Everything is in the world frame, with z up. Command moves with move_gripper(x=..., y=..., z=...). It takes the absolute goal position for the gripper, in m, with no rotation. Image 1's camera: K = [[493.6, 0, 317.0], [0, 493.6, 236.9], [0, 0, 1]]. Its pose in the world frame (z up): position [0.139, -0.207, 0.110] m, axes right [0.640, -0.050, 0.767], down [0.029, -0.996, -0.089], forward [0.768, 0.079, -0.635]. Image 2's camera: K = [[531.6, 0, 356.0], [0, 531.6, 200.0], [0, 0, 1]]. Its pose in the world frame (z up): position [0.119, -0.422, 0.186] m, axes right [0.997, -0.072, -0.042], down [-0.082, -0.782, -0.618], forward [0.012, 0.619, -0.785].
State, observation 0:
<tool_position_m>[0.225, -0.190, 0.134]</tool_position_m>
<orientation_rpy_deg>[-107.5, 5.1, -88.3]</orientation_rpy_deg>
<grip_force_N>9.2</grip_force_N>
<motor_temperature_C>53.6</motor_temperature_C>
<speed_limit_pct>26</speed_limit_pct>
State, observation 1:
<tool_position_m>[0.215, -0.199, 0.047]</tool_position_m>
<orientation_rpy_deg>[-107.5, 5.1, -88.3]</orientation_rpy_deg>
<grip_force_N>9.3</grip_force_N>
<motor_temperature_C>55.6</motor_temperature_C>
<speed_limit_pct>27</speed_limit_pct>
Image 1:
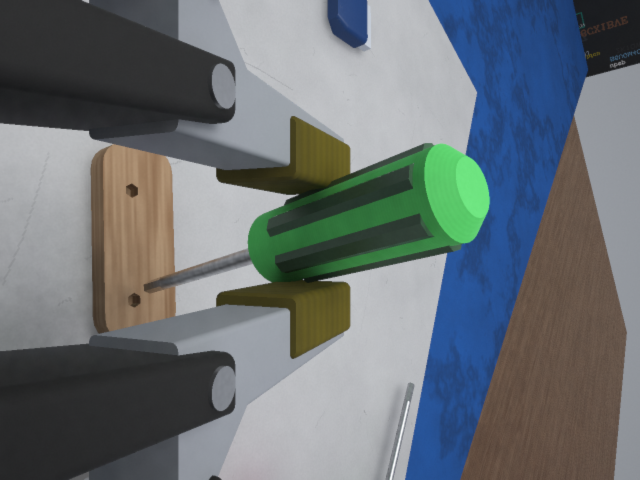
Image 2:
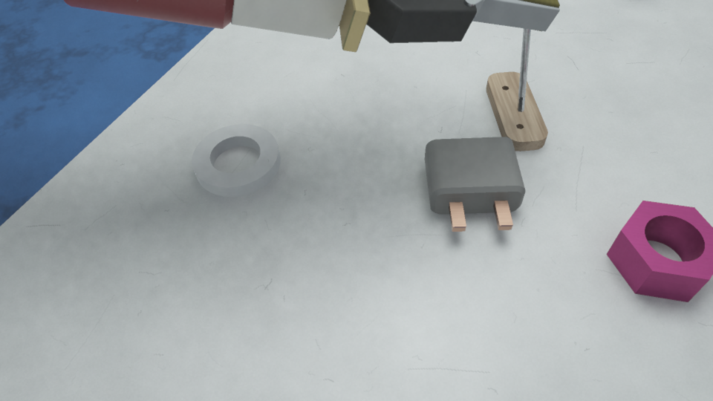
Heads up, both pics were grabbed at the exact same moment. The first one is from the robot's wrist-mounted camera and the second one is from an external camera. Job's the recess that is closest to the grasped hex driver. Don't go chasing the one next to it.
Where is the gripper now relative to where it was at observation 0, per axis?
[-0.010, -0.009, -0.087]

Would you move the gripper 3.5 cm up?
move_gripper(x=0.215, y=-0.199, z=0.082)

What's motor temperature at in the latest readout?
55.6 C
